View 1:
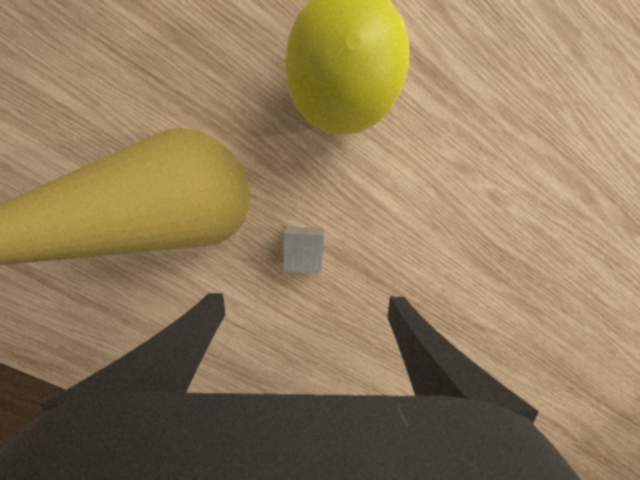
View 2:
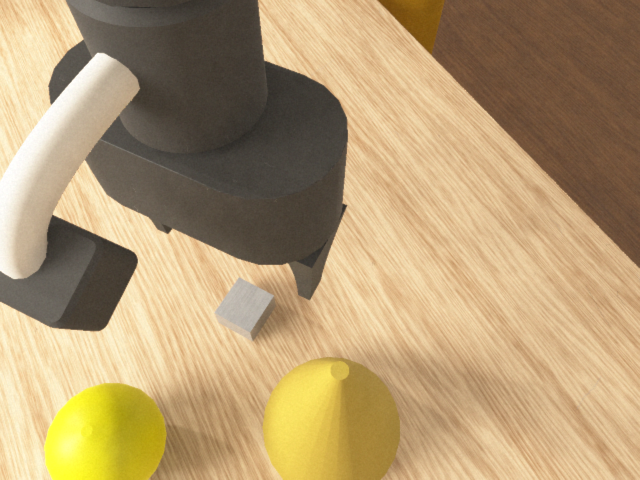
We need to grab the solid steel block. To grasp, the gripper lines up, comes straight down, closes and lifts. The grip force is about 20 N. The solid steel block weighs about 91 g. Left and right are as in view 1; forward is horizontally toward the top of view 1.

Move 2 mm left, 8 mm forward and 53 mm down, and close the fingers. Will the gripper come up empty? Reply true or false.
false

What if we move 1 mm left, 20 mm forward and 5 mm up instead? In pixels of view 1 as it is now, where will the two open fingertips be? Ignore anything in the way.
(211, 272) and (392, 275)

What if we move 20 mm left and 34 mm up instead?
(133, 358) and (360, 362)

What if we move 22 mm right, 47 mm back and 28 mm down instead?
(281, 340) and (402, 342)

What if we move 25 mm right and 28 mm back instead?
(278, 349) and (430, 351)
